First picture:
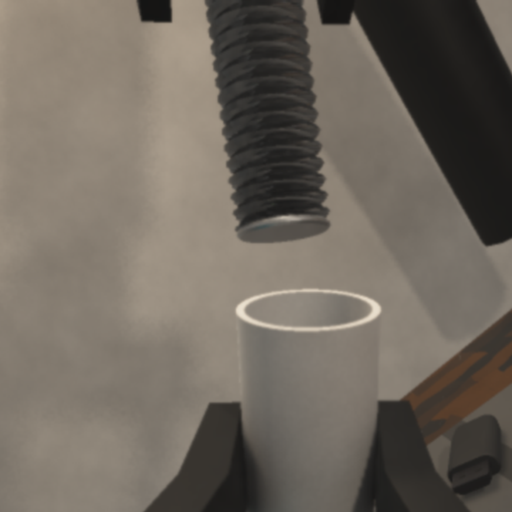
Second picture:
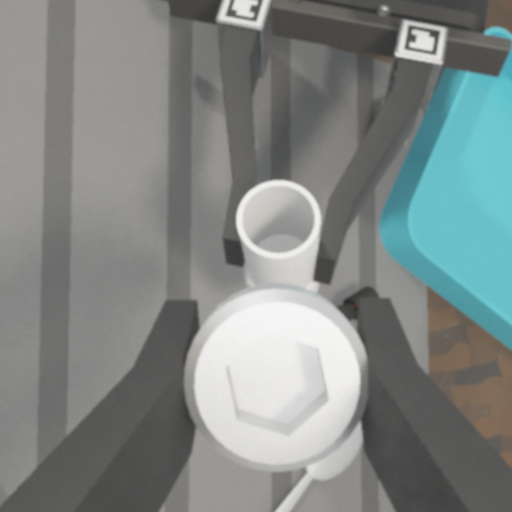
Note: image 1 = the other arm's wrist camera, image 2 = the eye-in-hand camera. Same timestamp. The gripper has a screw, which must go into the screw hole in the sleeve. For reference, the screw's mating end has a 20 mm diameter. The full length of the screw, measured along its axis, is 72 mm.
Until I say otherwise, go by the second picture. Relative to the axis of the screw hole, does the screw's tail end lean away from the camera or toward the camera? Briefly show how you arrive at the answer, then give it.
Tip at [272, 323]
50 mm back along its center line: [275, 358]
If it were straight, that would be at [263, 263]
The difference has a component of 91.4 px toward the camera
At about 4.91 px/mm, that's 91.4 / 4.91 = 18.6 mm
Its tail end leans asin(18.6 / 50) = 22° that way, so its tip points away from the camera
So: Toward

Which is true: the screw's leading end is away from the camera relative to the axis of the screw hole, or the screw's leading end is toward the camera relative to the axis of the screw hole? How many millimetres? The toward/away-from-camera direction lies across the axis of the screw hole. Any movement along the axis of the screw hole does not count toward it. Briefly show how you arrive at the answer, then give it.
The second picture: tip at [272, 323], screw hole at [278, 218]
The first picture: tip at [284, 233], screw hole at [308, 308]
Let g be the gap along the axis, d the offset away from the second picture's camera, and s the offset to the right in the second picture
s ≈ -4.7 mm
In the second picture it looks -27.6 mm out along the axis: 0.38 g + 0.92 d + 0.03 s = -27.6
In the first picture it looks 15.0 mm out along the axis: 0.96 g - 0.27 d - 0.08 s = 15.0
Solving: g = 6.1 mm, d = -32.4 mm
So: 32.4 mm toward

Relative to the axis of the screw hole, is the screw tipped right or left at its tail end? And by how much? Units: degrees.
1° right
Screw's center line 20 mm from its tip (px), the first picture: [271, 133]
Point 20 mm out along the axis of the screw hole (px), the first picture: [307, 182]
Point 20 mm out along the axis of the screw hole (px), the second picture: [276, 189]
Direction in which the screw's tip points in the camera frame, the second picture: [-0.05, -0.10, 0.99]
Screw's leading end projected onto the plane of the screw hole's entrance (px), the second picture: [273, 328]
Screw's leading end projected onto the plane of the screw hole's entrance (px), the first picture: [284, 264]

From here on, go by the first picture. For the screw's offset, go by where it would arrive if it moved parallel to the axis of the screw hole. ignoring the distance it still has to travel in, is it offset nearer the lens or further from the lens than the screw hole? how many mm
further from the lens, 32.4 mm

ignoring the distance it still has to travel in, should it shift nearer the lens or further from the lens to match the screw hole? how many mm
nearer the lens, 32.4 mm
